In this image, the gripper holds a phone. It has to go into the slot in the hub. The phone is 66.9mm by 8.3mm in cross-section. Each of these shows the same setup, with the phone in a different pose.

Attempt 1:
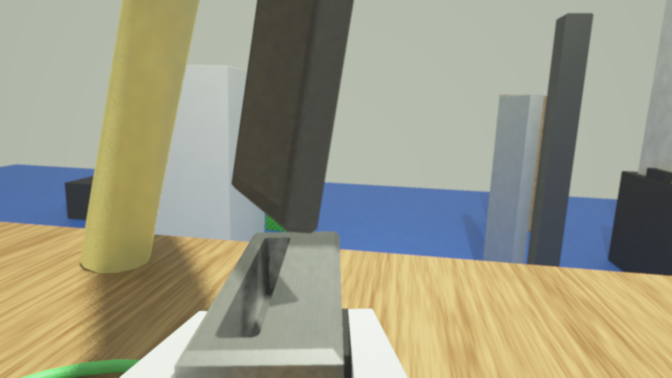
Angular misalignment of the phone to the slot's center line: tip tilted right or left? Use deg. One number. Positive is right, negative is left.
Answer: -11

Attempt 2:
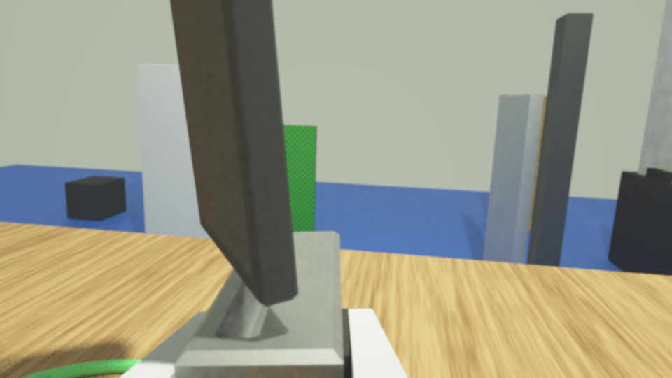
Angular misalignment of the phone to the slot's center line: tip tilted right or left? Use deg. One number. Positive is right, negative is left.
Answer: +3

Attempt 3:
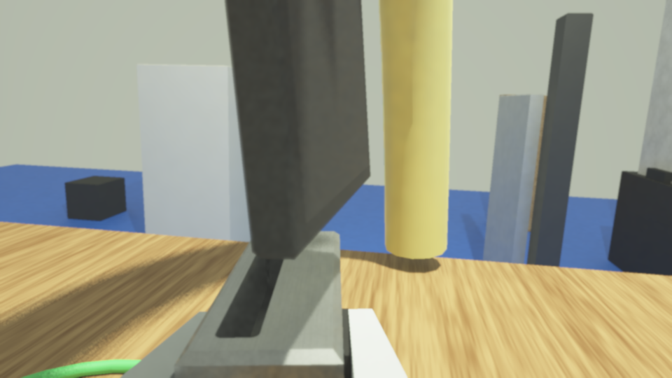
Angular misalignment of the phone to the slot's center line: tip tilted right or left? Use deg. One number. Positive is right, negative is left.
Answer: +3
